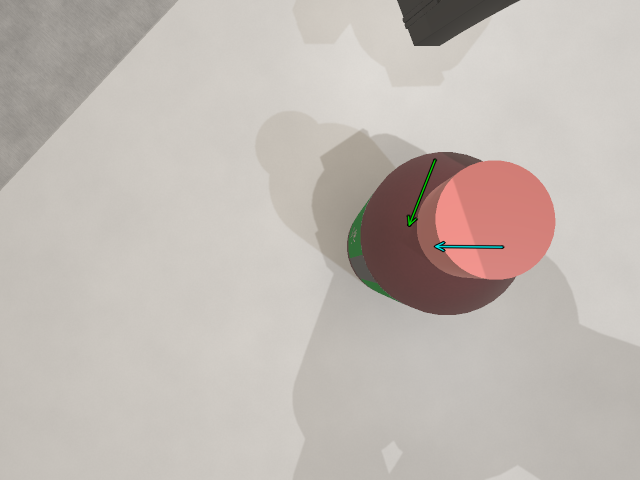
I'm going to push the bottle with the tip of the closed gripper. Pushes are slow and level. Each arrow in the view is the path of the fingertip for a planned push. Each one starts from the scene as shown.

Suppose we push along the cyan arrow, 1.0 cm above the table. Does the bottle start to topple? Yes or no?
No

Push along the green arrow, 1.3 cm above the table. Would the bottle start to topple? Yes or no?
No
